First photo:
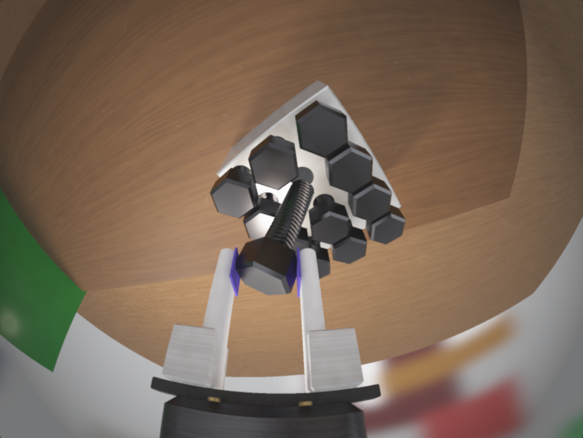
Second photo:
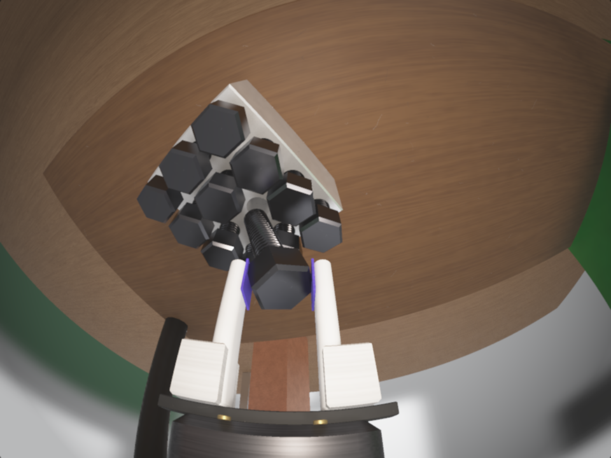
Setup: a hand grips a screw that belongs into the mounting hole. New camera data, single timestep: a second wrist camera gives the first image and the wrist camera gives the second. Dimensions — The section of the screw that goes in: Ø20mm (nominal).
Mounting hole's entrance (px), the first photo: (301, 177)
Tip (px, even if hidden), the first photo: (302, 189)
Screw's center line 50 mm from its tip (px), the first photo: (281, 236)
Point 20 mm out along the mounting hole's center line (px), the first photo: (303, 189)
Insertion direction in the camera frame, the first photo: [-0.03, -0.62, 0.78]
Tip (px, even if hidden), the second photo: (255, 219)
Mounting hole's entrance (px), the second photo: (258, 207)
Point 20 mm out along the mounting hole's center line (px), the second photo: (254, 220)
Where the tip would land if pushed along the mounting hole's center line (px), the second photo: (258, 206)
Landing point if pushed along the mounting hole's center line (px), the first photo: (301, 178)
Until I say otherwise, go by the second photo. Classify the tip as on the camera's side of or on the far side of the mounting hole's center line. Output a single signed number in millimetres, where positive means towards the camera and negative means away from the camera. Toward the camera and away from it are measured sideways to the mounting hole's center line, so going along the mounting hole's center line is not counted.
0.9
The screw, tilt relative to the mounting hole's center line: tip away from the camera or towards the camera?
Away
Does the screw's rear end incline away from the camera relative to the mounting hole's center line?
No
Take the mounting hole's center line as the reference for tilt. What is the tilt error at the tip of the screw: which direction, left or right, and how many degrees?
Left, 15.6°
